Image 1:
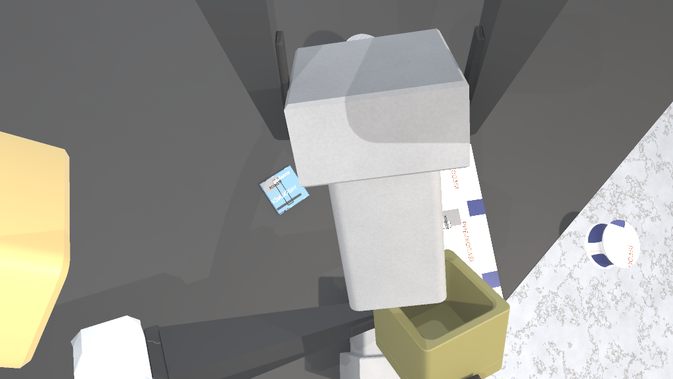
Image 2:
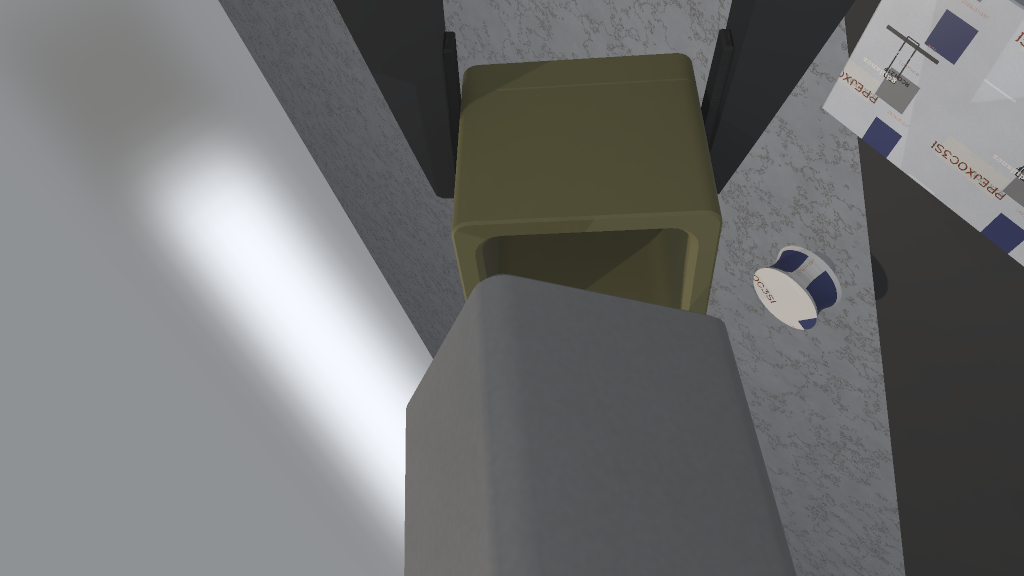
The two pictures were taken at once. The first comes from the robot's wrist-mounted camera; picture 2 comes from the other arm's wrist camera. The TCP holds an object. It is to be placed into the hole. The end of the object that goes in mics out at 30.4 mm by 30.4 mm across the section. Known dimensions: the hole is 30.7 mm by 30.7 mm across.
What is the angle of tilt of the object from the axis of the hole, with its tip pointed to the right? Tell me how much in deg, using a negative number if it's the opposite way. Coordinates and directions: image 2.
-5
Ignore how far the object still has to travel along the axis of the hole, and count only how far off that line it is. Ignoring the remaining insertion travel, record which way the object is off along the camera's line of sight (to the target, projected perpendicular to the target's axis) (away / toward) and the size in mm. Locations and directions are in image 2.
Toward, 21.2 mm
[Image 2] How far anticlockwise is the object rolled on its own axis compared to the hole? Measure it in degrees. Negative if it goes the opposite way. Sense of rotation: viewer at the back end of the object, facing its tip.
-27
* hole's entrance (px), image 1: (438, 294)
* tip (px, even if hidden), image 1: (394, 276)
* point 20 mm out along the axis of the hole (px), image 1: (439, 256)
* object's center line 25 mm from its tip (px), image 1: (387, 215)
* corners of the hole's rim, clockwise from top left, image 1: (382, 285), (447, 255), (497, 304), (427, 340)
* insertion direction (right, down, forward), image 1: [0.09, 0.80, 0.59]
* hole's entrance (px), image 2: (586, 300)
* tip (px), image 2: (557, 364)
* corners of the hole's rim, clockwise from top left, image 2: (479, 241), (693, 231), (677, 349), (499, 355)
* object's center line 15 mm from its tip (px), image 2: (572, 479)
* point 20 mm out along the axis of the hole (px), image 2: (592, 412)
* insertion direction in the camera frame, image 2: [0.01, -0.79, 0.61]
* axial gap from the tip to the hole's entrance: 25.0 mm
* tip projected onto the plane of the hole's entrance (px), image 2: (553, 210)
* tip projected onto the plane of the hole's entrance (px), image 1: (396, 326)
